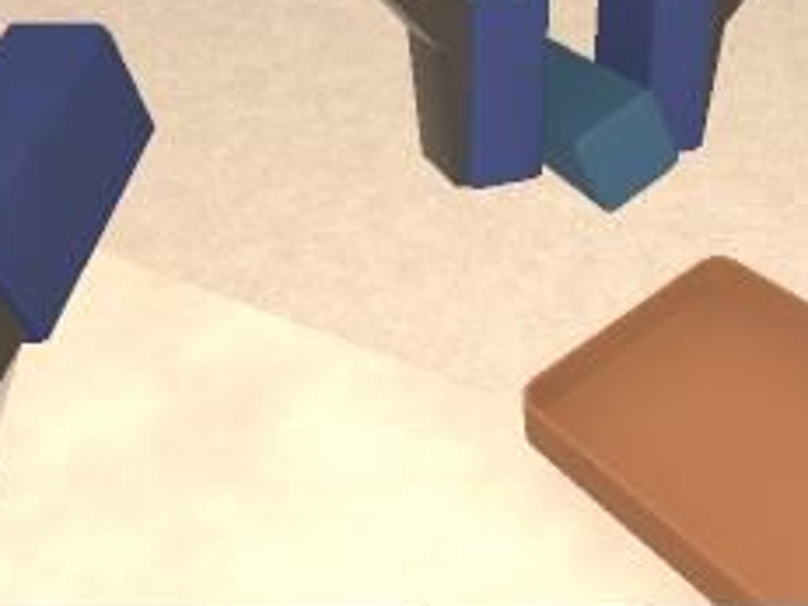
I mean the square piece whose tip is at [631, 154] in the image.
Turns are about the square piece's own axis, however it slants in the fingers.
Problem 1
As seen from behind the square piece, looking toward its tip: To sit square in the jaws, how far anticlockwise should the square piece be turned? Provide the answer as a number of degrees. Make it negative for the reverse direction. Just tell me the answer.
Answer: 27.6
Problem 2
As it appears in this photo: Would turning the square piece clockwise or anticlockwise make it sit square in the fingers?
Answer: Clockwise
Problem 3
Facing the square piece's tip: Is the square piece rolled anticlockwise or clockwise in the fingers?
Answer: Anticlockwise
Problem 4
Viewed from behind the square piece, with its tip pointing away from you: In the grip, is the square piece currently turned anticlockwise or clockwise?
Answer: Clockwise
